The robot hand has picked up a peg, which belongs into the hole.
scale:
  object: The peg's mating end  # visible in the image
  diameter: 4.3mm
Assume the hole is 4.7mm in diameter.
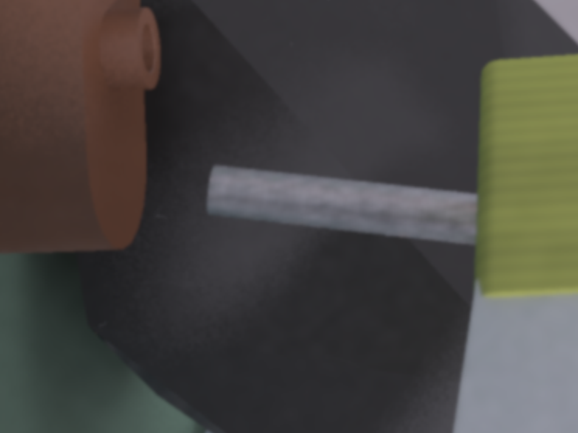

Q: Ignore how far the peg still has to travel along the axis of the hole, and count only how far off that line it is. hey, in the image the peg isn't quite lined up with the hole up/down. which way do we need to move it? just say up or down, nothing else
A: up
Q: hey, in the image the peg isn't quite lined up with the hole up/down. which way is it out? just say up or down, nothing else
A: down
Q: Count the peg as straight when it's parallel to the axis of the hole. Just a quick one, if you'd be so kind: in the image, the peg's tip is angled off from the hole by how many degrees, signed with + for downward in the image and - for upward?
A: -9°
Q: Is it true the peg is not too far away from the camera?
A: Yes
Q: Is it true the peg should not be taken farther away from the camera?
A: No
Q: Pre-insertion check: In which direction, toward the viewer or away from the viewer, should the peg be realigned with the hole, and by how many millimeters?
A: Away from the viewer, 15 mm
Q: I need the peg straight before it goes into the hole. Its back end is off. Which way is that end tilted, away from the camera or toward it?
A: Away from the camera.
